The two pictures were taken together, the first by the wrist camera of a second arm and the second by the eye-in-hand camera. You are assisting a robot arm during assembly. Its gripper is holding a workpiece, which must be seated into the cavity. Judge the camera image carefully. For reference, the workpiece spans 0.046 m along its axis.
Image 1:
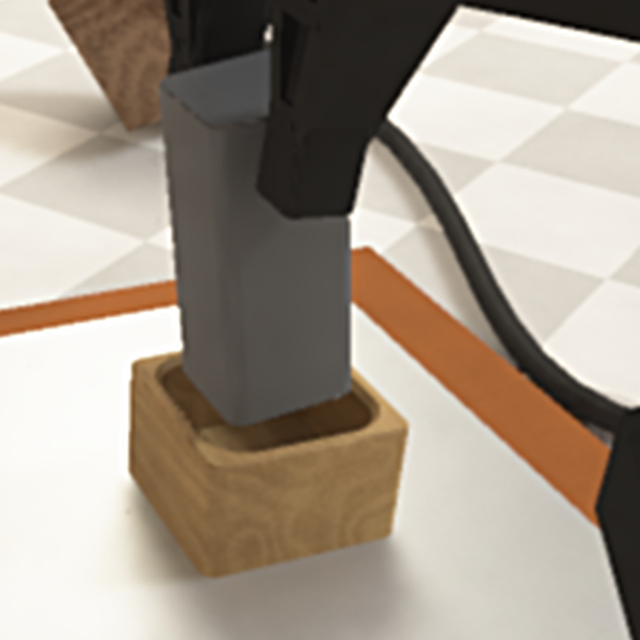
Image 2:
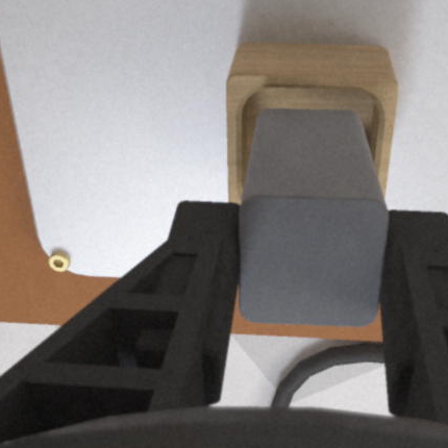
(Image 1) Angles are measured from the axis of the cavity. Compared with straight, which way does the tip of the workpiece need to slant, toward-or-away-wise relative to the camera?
Toward the camera

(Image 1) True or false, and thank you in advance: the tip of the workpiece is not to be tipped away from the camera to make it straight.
True

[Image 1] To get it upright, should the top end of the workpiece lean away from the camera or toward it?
away

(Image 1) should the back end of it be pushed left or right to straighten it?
right

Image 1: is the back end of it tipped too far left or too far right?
left
